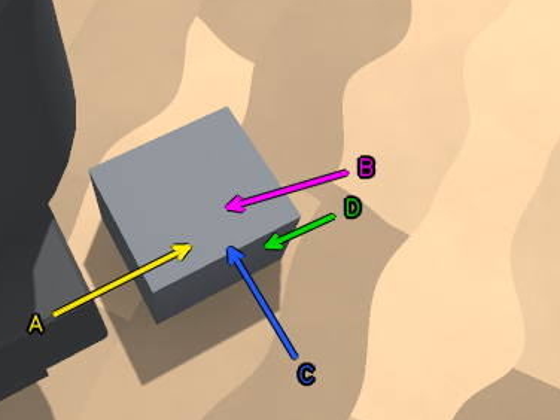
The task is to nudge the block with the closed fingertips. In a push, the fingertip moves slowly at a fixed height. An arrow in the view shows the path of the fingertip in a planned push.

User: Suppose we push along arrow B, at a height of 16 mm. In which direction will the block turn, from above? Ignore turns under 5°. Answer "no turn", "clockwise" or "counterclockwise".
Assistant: no turn
